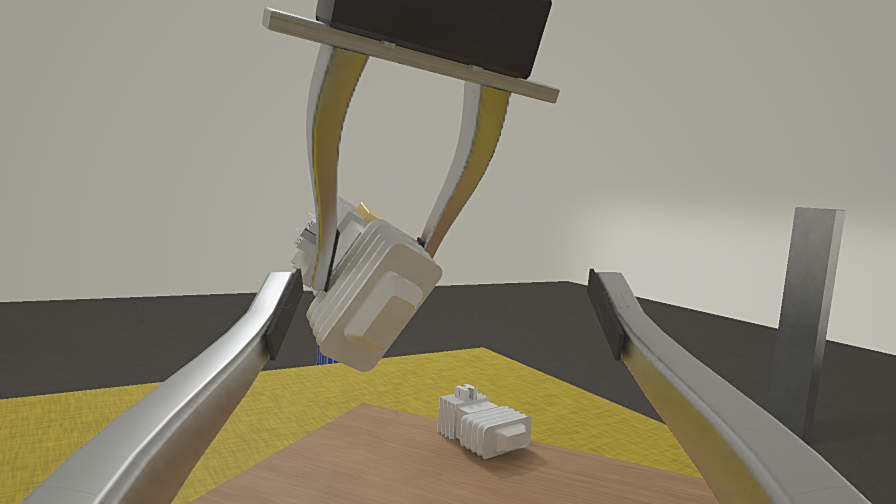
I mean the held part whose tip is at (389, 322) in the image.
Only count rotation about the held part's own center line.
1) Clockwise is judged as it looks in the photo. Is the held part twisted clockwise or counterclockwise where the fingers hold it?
Clockwise
